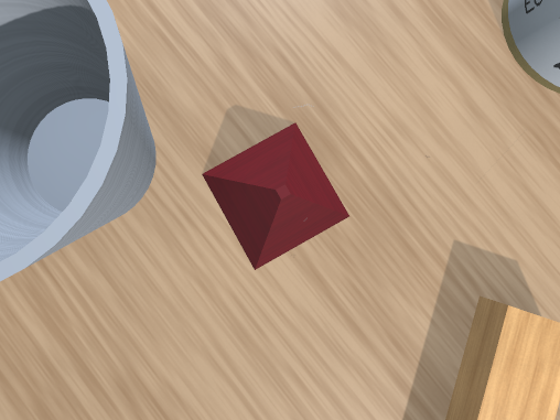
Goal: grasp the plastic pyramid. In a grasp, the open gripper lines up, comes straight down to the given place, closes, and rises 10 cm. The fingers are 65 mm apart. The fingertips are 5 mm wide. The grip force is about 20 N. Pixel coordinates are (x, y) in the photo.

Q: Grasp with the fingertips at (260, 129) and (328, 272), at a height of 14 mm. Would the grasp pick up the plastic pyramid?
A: No
